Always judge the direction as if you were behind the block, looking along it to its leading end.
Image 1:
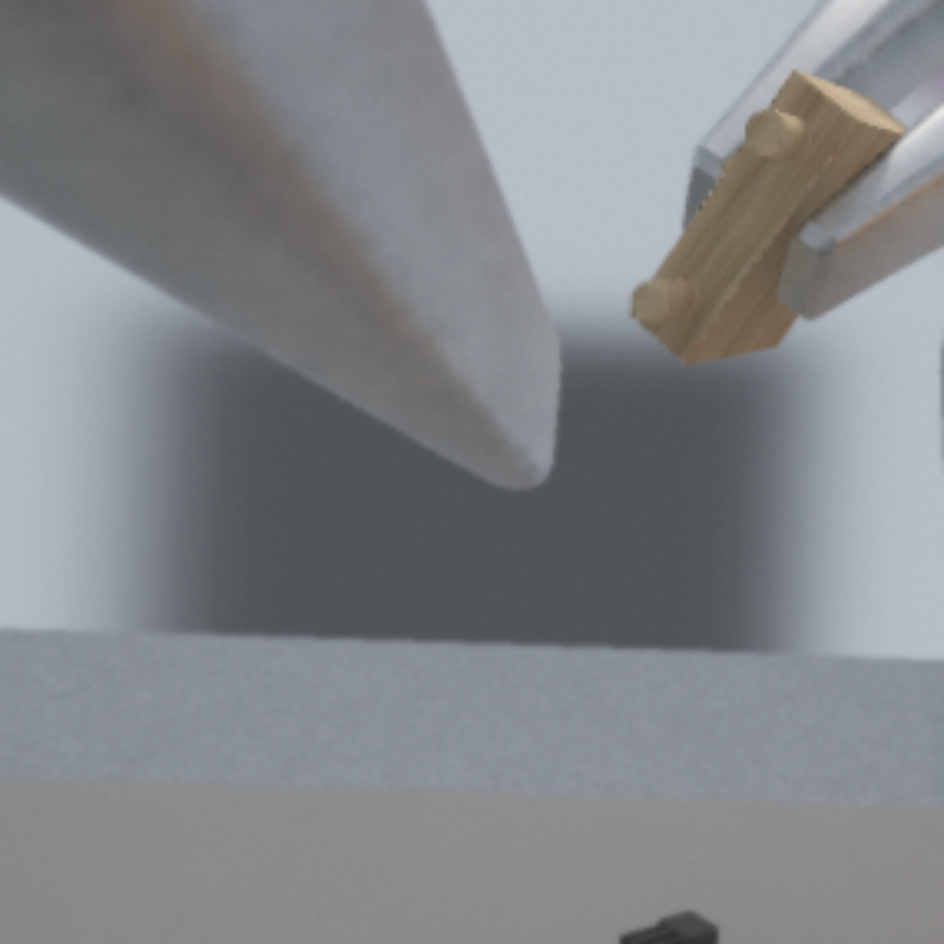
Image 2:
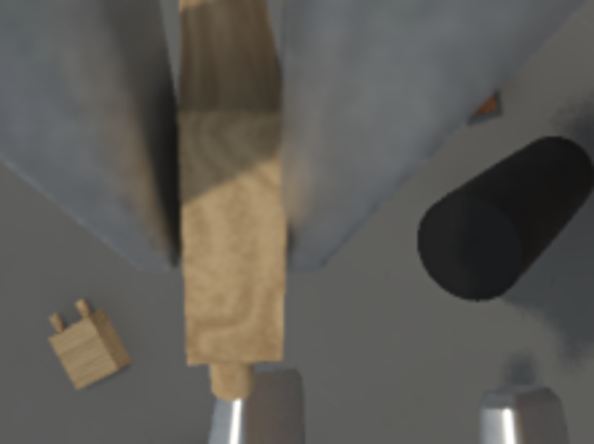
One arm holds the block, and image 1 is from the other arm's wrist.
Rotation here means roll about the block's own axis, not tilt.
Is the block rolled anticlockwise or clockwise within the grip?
Anticlockwise
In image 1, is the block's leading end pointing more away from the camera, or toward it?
Toward
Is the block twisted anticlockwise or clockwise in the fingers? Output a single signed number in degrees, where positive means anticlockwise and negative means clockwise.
4
